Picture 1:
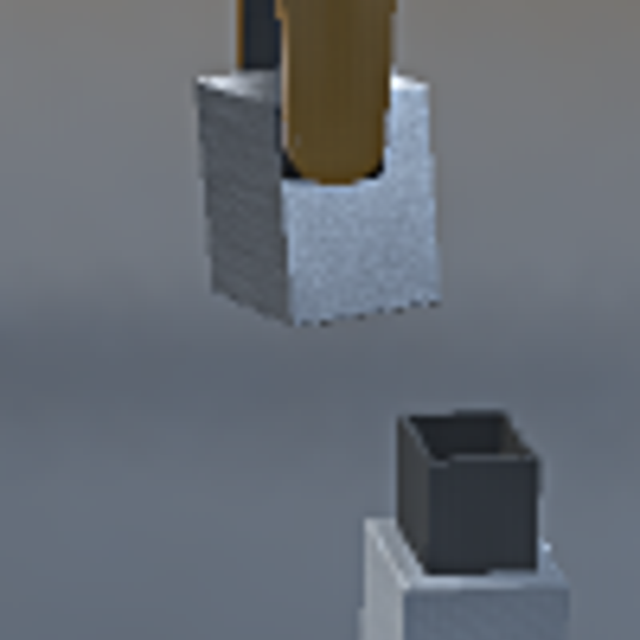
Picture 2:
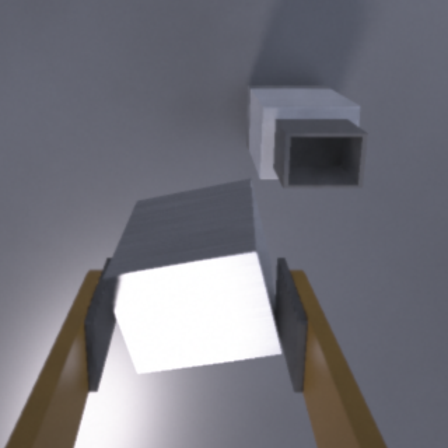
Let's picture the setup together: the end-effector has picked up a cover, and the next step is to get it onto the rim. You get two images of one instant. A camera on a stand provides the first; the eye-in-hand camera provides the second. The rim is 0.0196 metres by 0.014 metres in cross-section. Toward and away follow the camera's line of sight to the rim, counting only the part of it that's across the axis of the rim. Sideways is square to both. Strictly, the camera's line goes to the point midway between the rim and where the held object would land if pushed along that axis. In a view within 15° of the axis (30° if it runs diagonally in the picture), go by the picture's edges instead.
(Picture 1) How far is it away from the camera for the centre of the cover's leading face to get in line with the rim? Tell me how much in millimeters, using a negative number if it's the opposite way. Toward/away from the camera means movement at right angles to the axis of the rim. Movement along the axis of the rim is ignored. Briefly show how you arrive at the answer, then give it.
Picture 1: leading end at [325, 297], rim at [468, 435]
Picture 2: leading end at [204, 229], rim at [324, 161]
Let g be the gap along the axis, d the offset away from picture 1's camera, and s the offset to the right in picture 1
s ≈ -18.7 mm
In picture 1 it looks 17.4 mm out along the axis: 0.95 g + 0.32 d + 0.01 s = 17.4
In picture 2 it looks -4.9 mm out along the axis: 0.41 g - 0.73 d - 0.55 s = -4.9
Solving: g = 9.7 mm, d = 26.2 mm
So: -26.2
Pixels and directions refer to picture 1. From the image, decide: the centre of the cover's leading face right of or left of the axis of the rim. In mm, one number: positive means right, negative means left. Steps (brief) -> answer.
Leading end at [325, 297], rim at [468, 435]
Gap along the axis ≈ 9.7 mm
Pushed straight on, it lands at [324, 368]
Its miss has a component of 145.6 px left
Scale that way ≈ 7.8 px/mm
Offset = 145.6 / 7.8 = 18.7 mm
So: -18.7
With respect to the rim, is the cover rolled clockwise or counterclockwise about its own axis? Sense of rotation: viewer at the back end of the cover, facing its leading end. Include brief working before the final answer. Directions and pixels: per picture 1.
Across its leading end, its midline runs from [252, 310] to [396, 285]
Matched to the rim, that would run from [246, 306] to [403, 289]
So it's rolled about 14° counterclockwise
So: Counterclockwise
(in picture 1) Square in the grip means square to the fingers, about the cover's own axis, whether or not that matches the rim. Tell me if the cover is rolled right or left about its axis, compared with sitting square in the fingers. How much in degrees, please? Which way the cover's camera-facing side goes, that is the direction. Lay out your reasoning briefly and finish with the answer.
Across its leading end, its midline runs from [252, 310] to [396, 285]
Square in the fingers, that would run from [246, 306] to [403, 289]
So it's rolled about 15° right
So: 15 deg right
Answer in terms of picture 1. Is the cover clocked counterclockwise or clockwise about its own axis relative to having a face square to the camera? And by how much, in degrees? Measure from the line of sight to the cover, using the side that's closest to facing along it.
23 deg counterclockwise
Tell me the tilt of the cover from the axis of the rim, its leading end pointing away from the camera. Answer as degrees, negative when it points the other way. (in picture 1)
-4
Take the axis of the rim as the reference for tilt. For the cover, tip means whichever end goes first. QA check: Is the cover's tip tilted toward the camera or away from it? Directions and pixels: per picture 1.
The tip is tilted 4° toward the camera.
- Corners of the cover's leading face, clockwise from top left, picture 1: [212, 292], [354, 268], [440, 302], [293, 328]
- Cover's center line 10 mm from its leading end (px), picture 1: [319, 222]
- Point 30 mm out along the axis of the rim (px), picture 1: [475, 203]
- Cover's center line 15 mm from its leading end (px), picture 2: [199, 269]
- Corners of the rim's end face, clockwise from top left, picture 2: [285, 133], [367, 133], [362, 188], [283, 188]
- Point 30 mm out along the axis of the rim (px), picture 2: [371, 214]
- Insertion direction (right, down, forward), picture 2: [0.00, -0.24, 0.97]
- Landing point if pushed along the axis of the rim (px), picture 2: [203, 211]
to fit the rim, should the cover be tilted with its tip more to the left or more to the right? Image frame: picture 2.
left
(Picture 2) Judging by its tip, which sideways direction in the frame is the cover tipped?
Right
